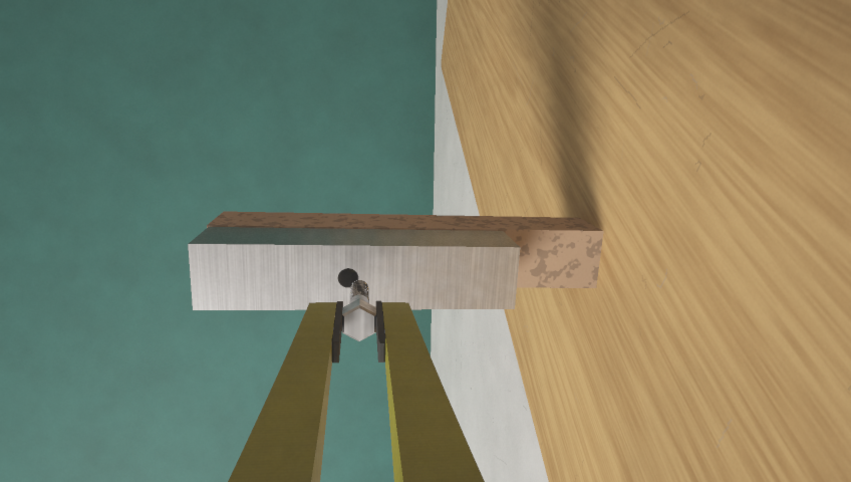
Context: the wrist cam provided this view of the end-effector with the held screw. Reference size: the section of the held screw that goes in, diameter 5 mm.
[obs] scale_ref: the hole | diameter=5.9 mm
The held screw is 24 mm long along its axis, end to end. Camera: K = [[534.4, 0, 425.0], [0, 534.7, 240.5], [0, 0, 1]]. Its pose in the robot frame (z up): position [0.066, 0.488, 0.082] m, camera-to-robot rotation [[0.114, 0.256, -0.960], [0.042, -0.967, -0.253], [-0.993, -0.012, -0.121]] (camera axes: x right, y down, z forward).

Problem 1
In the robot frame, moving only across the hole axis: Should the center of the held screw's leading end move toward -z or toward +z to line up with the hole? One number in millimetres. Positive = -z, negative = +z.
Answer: -3
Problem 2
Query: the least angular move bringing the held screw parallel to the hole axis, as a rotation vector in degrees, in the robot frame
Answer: [0, 0, 0]
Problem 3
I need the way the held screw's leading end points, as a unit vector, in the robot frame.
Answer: [-1.00, 0.00, 0.00]
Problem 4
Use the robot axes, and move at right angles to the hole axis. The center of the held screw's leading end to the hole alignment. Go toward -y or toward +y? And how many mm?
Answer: 0 mm
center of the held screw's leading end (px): (359, 288)
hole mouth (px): (348, 278)
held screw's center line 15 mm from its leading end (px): (359, 309)
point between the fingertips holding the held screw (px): (359, 309)
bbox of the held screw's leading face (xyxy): [350, 279, 368, 296]
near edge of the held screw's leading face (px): (359, 279)
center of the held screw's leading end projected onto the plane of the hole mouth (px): (359, 277)
